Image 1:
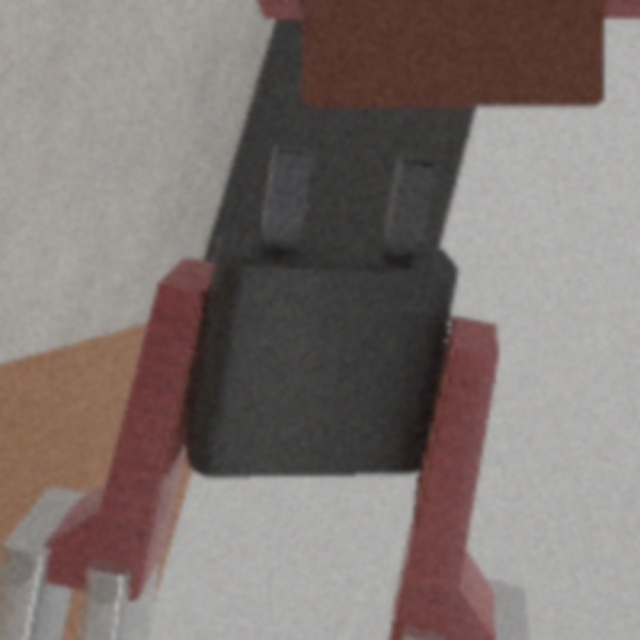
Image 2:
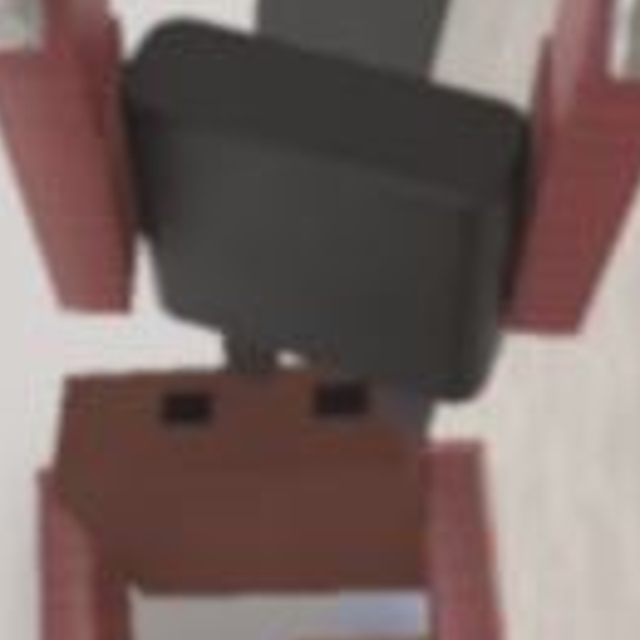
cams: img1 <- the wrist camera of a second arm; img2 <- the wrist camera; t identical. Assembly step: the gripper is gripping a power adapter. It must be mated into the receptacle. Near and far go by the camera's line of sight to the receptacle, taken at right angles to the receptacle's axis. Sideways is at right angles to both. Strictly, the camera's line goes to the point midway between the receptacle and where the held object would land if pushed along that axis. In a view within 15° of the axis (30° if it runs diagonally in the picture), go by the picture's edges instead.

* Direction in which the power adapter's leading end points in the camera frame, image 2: [0.03, 0.56, 0.83]
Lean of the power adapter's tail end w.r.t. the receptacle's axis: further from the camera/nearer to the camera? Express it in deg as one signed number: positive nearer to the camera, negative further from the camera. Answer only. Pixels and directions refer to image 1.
-6
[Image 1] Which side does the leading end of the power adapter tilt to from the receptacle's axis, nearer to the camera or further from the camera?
Nearer
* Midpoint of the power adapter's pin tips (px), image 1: (356, 153)
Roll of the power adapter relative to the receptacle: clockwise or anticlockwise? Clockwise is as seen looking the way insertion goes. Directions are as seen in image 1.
Clockwise
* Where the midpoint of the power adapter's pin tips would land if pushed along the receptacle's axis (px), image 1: (356, 102)
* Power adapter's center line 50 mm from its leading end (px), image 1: (312, 422)
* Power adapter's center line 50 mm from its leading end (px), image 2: (321, 142)
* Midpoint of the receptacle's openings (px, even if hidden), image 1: (423, 100)
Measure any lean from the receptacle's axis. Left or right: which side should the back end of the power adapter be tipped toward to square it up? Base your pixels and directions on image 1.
Right
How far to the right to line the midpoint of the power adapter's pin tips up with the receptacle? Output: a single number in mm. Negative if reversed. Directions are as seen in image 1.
11.6
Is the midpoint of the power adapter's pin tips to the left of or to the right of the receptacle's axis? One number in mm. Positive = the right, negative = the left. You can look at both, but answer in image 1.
-11.6
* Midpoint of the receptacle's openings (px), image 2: (263, 403)
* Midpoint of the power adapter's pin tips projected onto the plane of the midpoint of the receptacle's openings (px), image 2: (343, 422)
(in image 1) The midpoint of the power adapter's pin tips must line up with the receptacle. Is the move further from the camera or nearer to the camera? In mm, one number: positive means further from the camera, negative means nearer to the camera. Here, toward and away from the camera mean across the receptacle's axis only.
2.7
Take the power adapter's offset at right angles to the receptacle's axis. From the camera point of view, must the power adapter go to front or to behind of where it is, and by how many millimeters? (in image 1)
To behind, 2.7 mm
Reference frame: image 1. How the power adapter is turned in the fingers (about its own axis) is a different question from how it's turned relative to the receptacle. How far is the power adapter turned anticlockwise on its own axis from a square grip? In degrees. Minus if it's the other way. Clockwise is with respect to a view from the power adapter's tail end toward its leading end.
-19
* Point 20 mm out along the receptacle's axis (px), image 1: (423, 212)
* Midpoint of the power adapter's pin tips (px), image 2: (330, 393)
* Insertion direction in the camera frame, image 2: [0.20, 0.48, 0.85]
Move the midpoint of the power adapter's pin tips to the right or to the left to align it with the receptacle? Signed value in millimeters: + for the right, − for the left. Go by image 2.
-8.7
